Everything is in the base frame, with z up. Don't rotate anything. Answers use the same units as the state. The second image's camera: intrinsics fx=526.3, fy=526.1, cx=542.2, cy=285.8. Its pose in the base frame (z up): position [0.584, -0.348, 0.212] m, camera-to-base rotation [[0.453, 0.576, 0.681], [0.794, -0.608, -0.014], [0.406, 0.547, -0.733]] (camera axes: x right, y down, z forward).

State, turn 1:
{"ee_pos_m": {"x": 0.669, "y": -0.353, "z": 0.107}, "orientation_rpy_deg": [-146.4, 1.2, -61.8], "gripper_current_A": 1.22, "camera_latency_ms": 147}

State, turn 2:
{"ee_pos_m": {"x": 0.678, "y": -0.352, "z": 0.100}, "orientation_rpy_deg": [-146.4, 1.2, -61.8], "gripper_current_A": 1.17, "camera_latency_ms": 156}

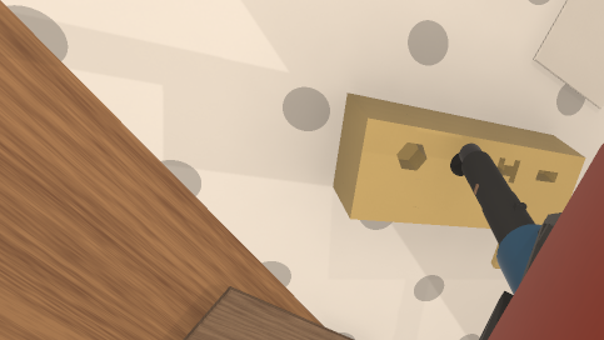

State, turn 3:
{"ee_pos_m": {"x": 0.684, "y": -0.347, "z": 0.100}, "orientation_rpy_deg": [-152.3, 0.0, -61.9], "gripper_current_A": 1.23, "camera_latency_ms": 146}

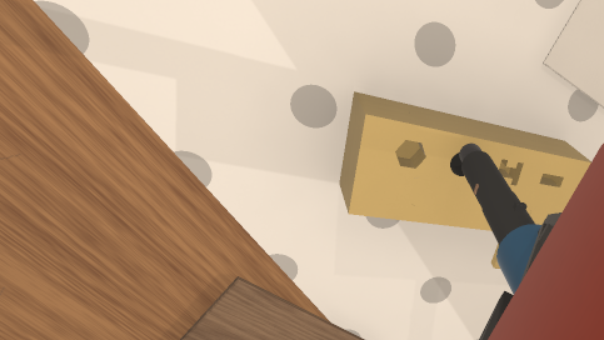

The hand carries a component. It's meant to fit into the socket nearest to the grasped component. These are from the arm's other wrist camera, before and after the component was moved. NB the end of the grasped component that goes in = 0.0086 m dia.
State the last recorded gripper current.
1.23 A

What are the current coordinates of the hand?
{"x": 0.684, "y": -0.347, "z": 0.100}

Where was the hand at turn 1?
{"x": 0.669, "y": -0.353, "z": 0.107}
